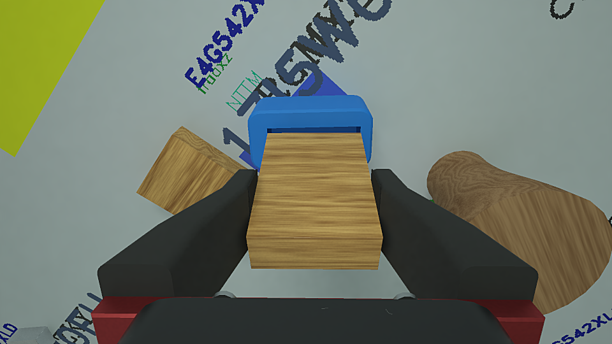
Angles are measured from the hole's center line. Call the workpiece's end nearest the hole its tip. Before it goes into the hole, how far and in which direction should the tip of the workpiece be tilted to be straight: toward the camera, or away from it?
12° away from the camera
